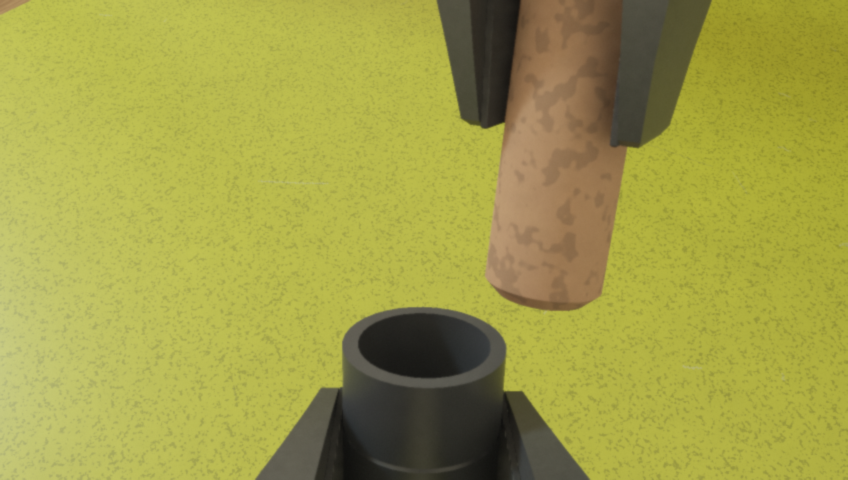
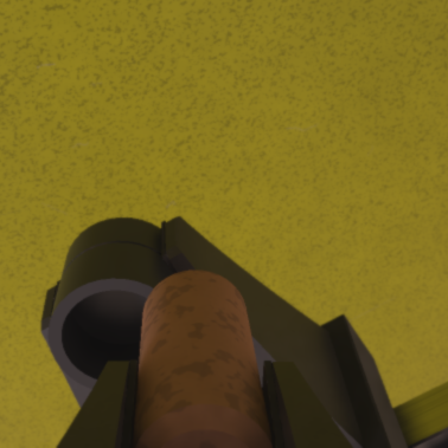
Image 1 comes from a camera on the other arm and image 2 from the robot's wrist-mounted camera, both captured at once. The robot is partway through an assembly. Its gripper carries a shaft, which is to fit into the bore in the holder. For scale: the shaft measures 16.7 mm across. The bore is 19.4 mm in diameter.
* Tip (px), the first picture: (540, 295)
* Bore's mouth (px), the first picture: (424, 342)
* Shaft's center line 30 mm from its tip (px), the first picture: (573, 83)
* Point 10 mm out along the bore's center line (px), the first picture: (426, 280)
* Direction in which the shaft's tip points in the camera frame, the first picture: [-0.10, 0.96, 0.25]
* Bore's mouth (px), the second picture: (116, 337)
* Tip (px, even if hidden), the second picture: (194, 312)
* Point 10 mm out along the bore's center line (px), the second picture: (112, 373)
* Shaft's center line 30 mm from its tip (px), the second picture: (200, 416)
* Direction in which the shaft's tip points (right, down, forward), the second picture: [-0.03, -0.27, 0.96]
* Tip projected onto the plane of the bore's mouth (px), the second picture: (193, 288)
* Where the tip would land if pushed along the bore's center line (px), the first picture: (536, 341)
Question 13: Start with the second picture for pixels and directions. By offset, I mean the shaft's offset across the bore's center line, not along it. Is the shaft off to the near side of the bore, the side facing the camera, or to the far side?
near
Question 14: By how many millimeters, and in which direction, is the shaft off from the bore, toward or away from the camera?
10.6 mm toward the camera
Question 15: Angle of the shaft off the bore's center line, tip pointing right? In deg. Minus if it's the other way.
0
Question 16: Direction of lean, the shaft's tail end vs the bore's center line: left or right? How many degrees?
0°
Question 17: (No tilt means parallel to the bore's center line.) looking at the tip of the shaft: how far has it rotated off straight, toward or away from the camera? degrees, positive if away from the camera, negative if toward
+7°
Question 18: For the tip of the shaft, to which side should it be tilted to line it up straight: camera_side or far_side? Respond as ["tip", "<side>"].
["tip", "camera_side"]
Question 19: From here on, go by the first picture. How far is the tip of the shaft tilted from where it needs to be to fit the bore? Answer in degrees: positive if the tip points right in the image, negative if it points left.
-3°
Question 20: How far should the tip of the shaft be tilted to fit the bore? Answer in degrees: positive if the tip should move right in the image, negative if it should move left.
+3°
